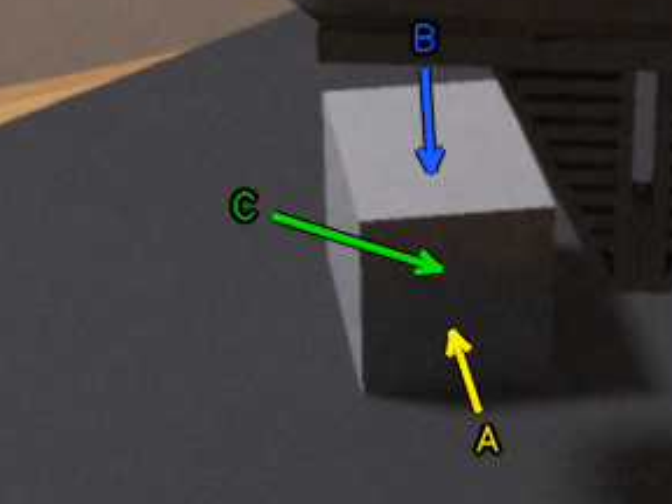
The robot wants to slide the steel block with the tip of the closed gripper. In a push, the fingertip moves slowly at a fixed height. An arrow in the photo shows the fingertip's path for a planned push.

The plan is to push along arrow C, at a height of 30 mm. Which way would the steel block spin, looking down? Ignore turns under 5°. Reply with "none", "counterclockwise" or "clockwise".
counterclockwise

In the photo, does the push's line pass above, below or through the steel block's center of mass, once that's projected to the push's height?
Below it

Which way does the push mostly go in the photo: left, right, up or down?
right
